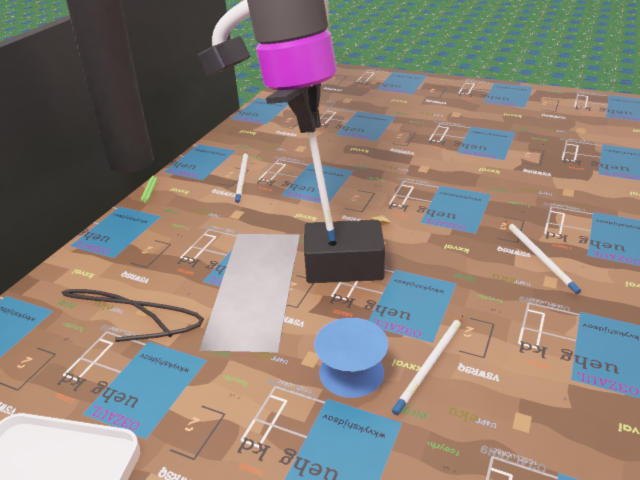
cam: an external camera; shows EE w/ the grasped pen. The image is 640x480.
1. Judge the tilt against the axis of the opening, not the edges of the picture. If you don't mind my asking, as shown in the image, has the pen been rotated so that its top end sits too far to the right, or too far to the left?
Its top end sits 8° too far to the left.
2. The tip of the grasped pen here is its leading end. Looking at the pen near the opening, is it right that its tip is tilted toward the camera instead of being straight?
Yes
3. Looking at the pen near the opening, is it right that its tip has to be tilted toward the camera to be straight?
No
